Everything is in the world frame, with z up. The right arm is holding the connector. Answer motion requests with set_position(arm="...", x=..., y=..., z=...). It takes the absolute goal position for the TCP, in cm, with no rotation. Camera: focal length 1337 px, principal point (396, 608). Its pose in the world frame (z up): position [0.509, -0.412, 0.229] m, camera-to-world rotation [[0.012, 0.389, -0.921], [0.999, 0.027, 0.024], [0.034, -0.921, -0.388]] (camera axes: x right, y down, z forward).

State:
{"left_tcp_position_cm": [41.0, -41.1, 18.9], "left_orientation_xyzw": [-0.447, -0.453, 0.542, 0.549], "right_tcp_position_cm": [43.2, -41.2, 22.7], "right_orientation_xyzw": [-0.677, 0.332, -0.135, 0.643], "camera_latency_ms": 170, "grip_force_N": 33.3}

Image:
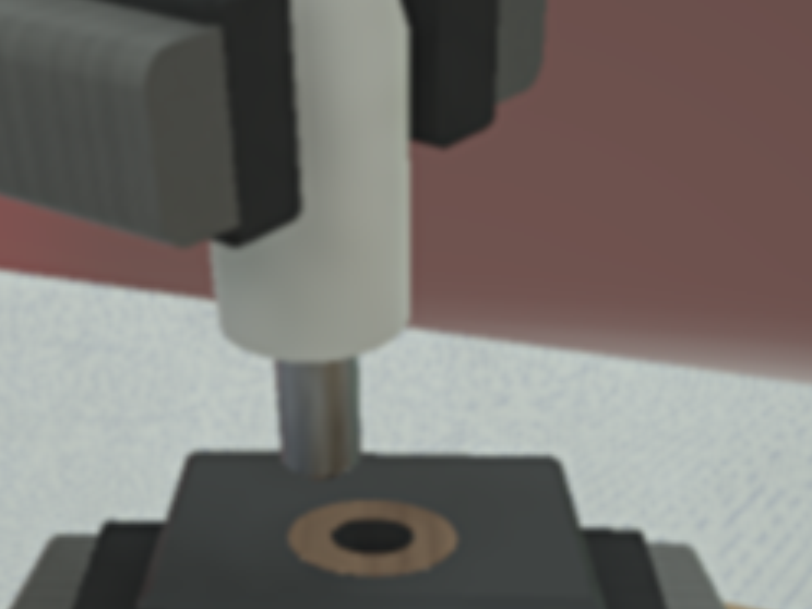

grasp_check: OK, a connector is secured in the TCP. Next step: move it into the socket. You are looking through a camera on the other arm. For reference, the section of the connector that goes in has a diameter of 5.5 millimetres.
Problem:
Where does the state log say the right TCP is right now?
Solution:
[43.2, -41.2, 22.7]
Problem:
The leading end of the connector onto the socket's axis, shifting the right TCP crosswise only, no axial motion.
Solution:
set_position(arm="right", x=43.2, y=-40.8, z=22.7)
